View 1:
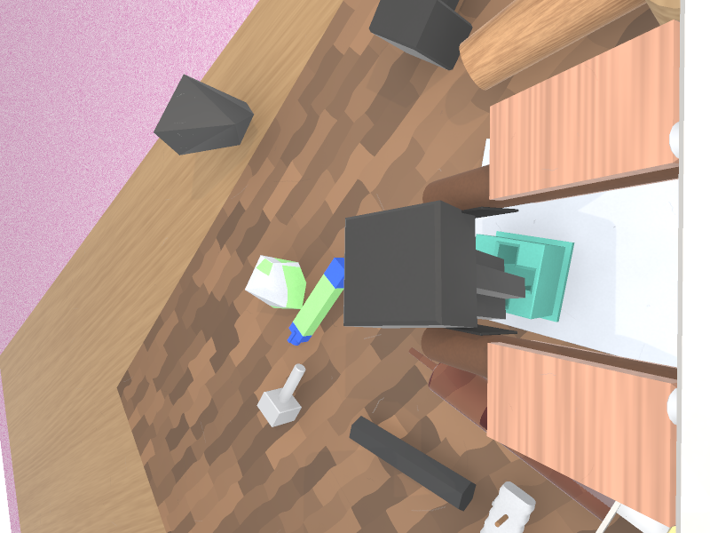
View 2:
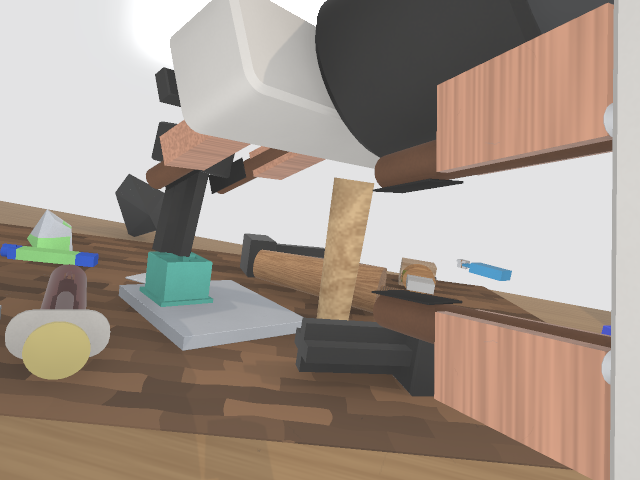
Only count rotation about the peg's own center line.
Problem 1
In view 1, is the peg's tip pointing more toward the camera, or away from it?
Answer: away

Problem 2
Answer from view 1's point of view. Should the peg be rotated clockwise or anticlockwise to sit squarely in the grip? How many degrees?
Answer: clockwise, 5°
